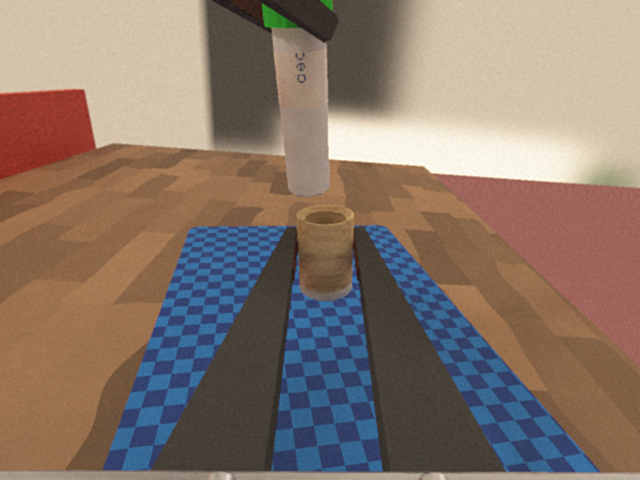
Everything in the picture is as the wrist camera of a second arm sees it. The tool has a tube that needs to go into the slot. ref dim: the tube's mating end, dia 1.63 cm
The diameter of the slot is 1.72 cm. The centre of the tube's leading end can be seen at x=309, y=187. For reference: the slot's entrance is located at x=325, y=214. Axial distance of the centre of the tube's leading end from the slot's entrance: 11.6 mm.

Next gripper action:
Swing the tube's back end 11.5° away from the camera, pivoting on its tip. Move the tube 6 mm right and 1 mm away from the camera. Then slide it straight in.
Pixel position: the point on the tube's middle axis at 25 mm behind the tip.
x=305, y=124
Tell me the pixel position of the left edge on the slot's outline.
x=304, y=214
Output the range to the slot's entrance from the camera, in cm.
14.5 cm
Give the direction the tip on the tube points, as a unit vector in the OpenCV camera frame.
[0.04, 0.80, 0.60]
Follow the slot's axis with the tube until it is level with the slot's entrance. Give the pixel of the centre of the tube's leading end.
x=309, y=215
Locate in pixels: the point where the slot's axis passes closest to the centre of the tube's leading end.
x=325, y=187
